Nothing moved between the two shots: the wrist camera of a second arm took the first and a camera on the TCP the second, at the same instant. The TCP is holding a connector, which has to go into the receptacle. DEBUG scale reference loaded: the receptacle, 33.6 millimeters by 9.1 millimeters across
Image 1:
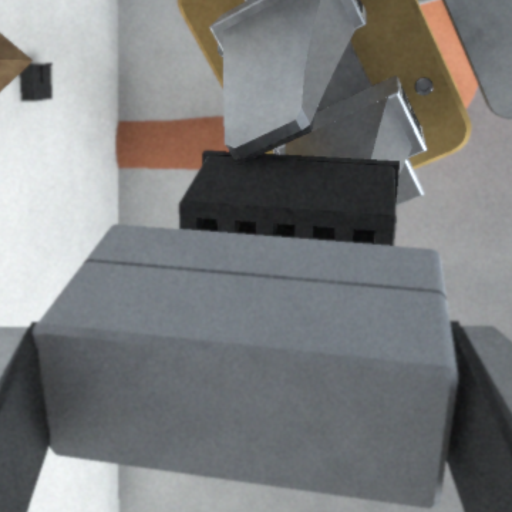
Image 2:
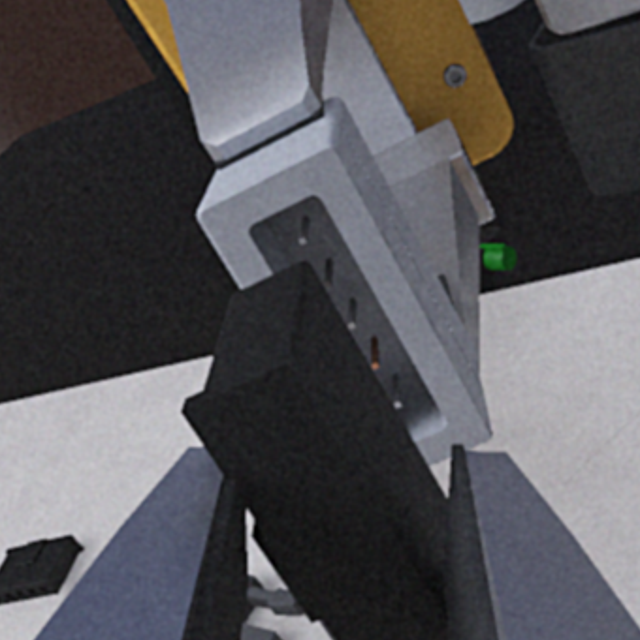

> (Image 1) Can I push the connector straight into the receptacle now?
Yes. It's lined up and straight, so slide it straight in.
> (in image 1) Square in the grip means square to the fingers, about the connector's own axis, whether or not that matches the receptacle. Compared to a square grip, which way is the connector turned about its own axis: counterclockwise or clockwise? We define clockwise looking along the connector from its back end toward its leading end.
counterclockwise
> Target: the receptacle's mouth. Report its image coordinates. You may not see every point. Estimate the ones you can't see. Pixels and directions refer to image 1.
(267, 294)
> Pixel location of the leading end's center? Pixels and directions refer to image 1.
(283, 233)
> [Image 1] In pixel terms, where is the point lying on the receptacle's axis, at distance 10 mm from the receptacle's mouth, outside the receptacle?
(277, 257)
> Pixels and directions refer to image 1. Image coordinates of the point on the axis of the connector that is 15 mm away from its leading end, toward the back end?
(294, 194)
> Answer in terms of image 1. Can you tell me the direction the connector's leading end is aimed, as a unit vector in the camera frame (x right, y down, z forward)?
[-0.19, 0.39, -0.90]
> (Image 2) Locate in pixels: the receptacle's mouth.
(351, 331)
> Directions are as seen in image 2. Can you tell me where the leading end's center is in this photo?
(349, 411)
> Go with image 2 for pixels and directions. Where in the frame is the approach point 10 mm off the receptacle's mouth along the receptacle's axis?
(350, 373)
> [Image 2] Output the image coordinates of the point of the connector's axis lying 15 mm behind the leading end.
(346, 504)
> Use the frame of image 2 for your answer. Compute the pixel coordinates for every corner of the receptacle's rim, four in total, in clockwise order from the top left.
(244, 227), (317, 191), (449, 427), (382, 456)
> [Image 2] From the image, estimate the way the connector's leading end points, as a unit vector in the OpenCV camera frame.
[0.02, -0.39, 0.92]
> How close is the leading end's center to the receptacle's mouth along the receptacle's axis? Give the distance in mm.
18 mm
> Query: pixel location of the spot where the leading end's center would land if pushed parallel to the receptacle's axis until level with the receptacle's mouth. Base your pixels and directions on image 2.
(352, 332)
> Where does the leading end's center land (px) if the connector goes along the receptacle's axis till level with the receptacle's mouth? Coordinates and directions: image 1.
(267, 294)
